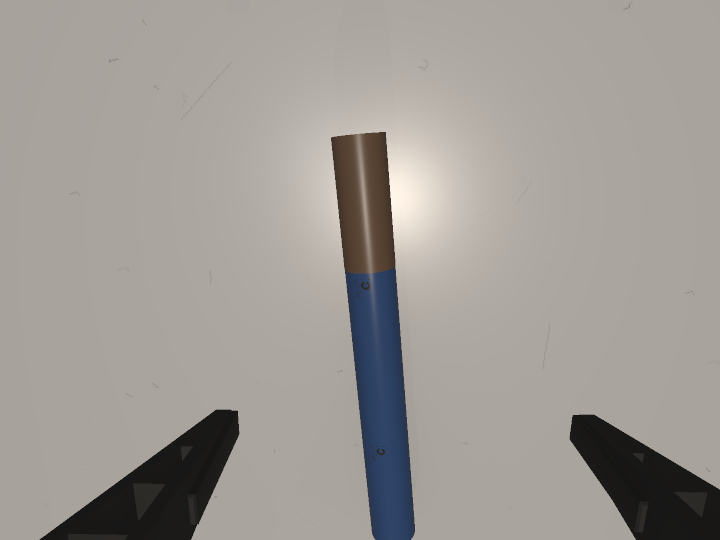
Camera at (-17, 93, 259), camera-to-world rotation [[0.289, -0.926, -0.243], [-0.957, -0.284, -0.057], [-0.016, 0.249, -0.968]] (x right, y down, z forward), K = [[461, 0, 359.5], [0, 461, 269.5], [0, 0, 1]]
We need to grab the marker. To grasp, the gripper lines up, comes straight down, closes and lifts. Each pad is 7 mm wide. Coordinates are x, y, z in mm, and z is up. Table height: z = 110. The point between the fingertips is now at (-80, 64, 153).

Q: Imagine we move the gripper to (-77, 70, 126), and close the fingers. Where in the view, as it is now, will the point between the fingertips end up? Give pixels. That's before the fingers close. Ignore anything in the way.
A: (380, 362)

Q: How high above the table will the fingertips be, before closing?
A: 16 mm

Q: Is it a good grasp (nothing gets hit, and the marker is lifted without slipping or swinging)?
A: No

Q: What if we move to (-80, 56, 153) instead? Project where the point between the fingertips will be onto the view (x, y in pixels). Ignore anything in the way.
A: (431, 432)

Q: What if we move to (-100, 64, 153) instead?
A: (380, 486)
